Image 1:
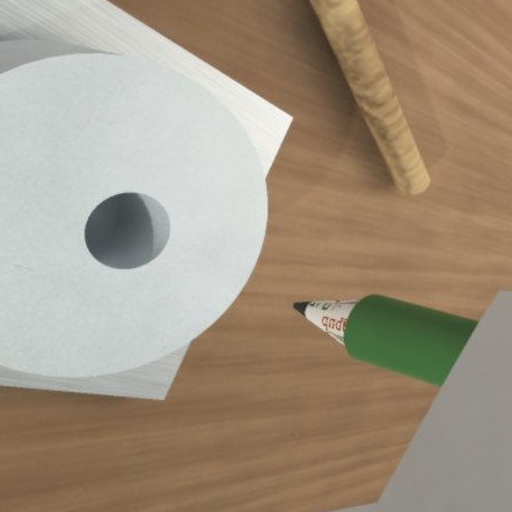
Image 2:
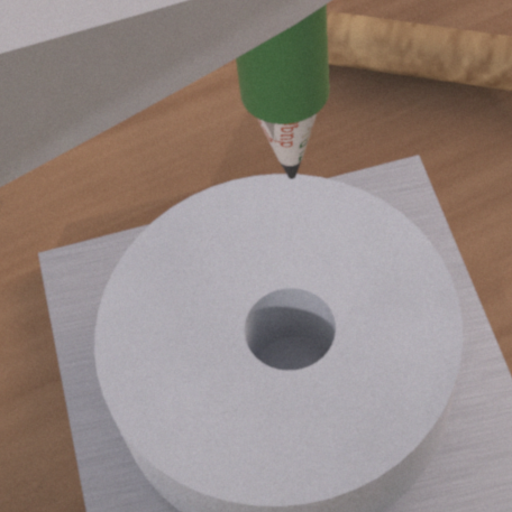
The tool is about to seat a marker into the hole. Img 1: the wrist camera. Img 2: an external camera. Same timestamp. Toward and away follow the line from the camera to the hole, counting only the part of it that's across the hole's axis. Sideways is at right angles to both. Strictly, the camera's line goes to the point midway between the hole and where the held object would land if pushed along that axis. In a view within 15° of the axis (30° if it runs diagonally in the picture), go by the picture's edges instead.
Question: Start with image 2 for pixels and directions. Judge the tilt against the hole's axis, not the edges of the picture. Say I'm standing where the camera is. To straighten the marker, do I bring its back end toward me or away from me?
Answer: Toward
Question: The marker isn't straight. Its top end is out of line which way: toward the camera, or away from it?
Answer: away
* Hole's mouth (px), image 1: (129, 231)
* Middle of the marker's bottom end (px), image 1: (295, 305)
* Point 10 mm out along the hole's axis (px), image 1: (153, 241)
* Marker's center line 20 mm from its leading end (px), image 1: (368, 327)
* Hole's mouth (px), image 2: (289, 328)
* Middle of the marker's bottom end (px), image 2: (291, 176)
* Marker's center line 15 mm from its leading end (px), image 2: (286, 114)
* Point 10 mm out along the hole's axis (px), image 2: (287, 306)
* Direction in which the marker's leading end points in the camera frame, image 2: [0.05, 0.57, 0.82]
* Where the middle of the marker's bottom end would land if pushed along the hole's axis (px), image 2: (304, 328)
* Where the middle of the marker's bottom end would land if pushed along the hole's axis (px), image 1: (140, 237)
